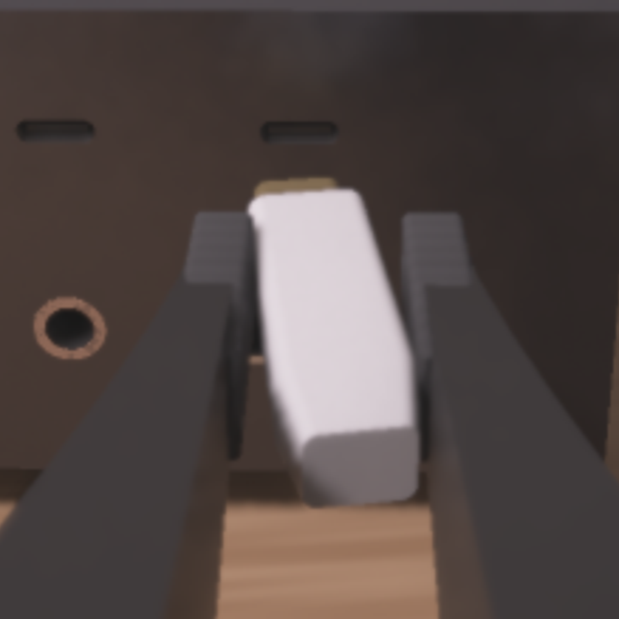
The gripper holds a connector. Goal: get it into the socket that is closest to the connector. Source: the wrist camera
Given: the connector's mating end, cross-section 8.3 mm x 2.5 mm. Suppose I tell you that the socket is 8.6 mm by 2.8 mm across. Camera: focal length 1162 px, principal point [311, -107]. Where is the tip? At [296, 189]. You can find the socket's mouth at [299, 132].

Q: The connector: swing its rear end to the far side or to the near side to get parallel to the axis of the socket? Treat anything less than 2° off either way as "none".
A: none
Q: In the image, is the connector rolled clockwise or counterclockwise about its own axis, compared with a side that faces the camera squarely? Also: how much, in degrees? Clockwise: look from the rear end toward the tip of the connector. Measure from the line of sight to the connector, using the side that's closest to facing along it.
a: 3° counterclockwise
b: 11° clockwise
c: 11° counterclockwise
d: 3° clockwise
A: b
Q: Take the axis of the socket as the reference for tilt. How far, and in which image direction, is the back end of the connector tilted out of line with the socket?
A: 8° to the right
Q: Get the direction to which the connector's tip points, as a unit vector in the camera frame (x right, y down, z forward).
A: [-0.13, -0.27, 0.95]
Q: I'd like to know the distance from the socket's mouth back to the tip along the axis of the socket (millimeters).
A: 11.4 mm
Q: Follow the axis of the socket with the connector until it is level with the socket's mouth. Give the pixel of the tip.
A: [299, 133]
